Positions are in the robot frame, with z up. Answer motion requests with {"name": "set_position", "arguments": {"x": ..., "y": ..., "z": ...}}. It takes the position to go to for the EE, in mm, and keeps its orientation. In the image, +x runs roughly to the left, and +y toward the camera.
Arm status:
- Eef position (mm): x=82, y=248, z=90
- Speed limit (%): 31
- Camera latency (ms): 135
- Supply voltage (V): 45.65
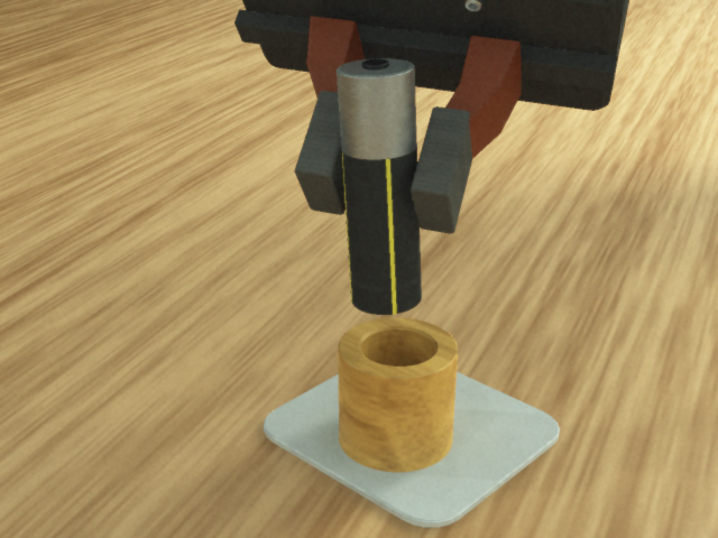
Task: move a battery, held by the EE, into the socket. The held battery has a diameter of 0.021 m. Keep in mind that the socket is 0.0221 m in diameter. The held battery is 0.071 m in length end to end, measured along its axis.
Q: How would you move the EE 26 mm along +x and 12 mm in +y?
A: {"name": "set_position", "arguments": {"x": 108, "y": 260, "z": 90}}
